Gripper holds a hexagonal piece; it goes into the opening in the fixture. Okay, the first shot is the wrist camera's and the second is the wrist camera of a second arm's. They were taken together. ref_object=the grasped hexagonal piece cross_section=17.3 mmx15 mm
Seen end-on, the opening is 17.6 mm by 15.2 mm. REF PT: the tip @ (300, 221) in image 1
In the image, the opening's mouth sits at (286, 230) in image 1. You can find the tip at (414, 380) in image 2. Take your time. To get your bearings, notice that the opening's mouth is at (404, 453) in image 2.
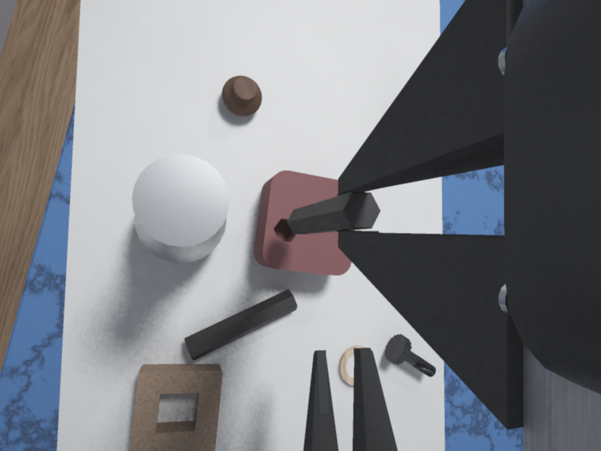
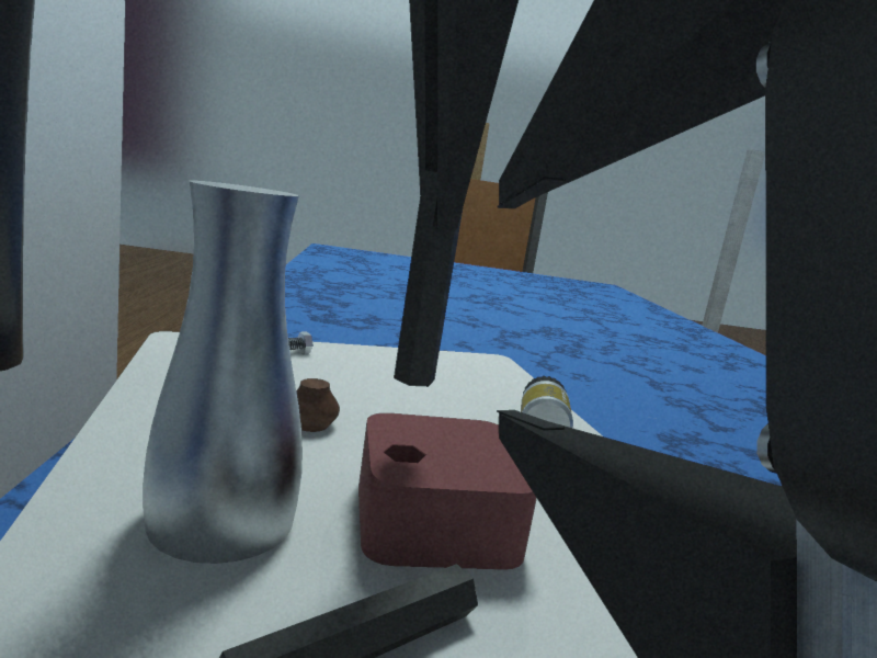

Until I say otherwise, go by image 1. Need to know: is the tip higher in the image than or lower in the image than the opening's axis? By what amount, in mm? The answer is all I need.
higher, 3.7 mm
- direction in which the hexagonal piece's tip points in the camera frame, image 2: [-0.16, 0.96, 0.23]
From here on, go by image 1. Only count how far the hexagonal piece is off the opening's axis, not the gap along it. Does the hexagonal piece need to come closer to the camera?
Yes.
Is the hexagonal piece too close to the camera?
No.
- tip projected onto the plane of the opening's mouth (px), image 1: (286, 224)
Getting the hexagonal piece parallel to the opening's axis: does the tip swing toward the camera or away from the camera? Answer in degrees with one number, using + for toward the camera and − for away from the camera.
0
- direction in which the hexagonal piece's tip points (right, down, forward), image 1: [-0.31, 0.05, 0.95]
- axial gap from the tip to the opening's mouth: 30.3 mm
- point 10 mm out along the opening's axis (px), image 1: (290, 229)
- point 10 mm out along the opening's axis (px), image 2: (408, 430)
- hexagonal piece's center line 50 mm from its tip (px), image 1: (331, 216)
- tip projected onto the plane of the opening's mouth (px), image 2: (404, 449)
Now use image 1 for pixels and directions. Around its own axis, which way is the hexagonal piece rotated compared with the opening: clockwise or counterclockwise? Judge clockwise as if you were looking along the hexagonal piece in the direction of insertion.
counterclockwise
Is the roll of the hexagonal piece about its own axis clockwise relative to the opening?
no
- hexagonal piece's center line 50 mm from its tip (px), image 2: (433, 257)
